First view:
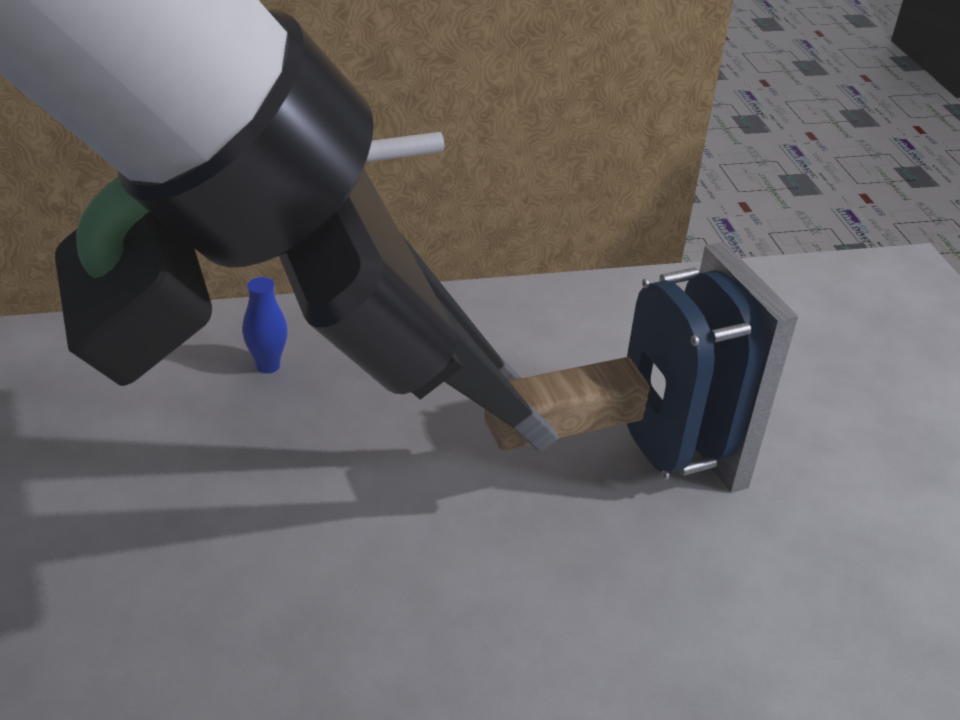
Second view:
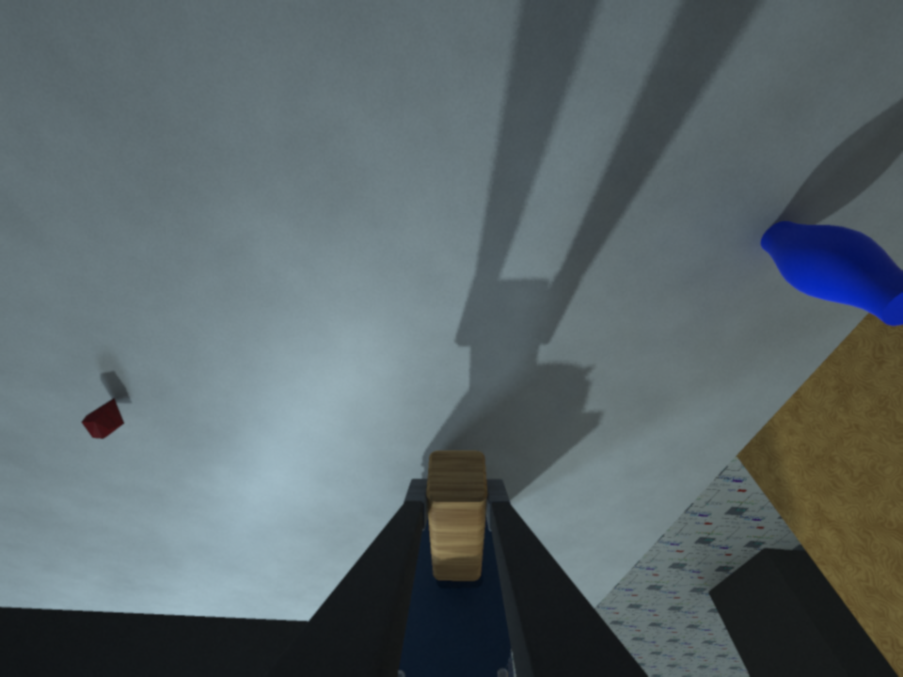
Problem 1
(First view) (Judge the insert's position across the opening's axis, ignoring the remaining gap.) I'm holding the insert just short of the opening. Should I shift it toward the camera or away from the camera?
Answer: I should shift it away from the camera.
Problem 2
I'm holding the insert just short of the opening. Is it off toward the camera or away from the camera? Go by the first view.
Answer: It's off toward the camera.
